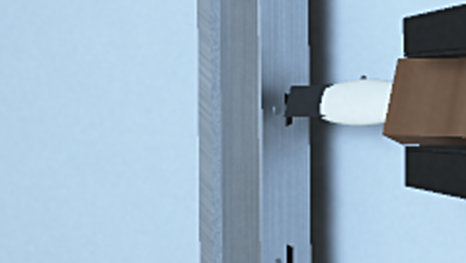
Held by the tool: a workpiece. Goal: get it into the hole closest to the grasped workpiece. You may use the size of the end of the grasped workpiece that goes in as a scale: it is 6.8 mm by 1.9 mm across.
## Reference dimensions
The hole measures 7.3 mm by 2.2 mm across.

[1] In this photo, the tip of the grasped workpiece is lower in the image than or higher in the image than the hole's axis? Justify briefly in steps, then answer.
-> Tip at (289, 102), hole at (288, 109)
Gap along the axis ≈ 2.1 mm
Pushed straight in, it lands at (282, 102)
Its miss has a component of 7.2 px toward the top of the picture
Scale that way ≈ 4.76 px/mm
Offset = 7.2 / 4.76 = 1.5 mm
=> higher
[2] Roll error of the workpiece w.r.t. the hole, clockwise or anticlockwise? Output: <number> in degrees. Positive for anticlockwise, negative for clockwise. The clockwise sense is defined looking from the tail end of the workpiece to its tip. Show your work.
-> Across its tip, its midline runs from (286, 117) to (293, 87)
Matched to the hole, that would run from (290, 118) to (289, 86)
So it's rolled about 19° clockwise
=> -19
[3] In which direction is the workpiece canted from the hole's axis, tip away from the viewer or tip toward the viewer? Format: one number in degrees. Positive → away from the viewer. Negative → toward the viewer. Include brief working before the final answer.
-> If it were straight, the workpiece would be seen about 47° from end-on
It's seen about 47° from end-on
Its tail end leans 47 - 47 = 0°
=> 0
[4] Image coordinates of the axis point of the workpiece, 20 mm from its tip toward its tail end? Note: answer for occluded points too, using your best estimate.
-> (365, 102)
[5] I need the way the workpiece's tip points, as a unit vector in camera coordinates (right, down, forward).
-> [-0.65, 0.01, 0.76]
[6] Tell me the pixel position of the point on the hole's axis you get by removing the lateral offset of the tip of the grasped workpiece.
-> (296, 109)
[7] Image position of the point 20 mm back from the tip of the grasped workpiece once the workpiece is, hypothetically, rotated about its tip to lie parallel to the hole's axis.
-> (365, 102)
